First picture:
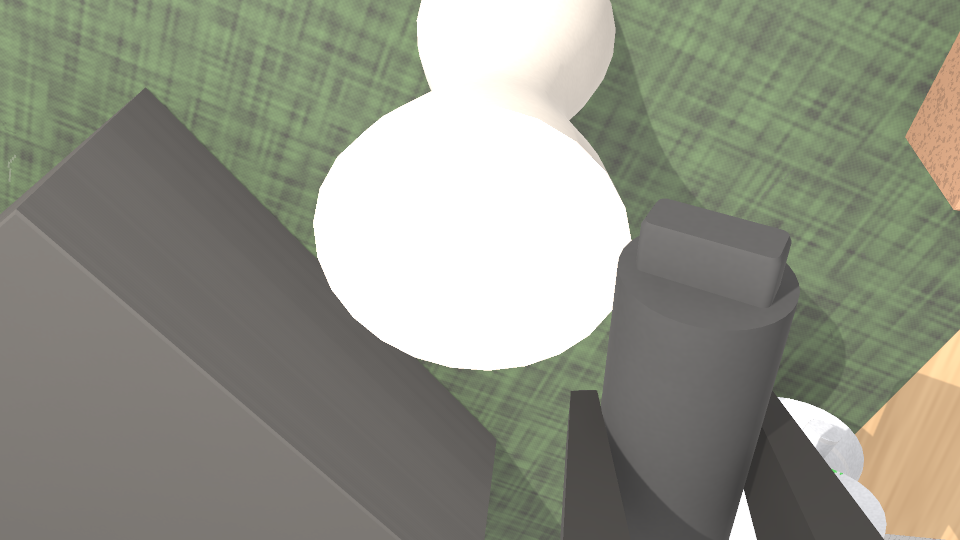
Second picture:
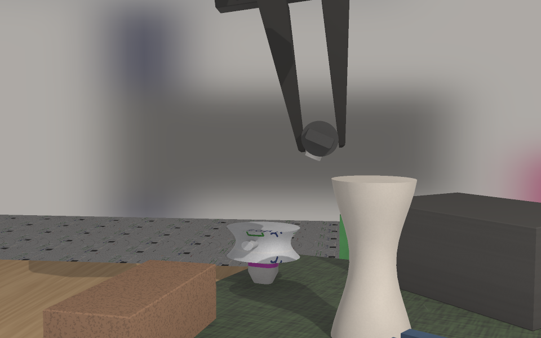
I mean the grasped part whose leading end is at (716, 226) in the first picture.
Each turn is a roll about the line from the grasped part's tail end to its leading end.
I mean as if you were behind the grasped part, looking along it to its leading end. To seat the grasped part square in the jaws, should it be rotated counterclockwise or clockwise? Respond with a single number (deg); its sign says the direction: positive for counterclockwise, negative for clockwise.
-30
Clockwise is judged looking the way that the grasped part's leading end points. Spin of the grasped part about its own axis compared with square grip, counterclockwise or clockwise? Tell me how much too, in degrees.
30° counterclockwise
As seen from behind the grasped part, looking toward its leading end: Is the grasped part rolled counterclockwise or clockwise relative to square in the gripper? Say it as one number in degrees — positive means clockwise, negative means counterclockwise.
-30
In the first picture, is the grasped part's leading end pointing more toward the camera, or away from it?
toward
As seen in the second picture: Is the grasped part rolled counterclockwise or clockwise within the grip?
clockwise
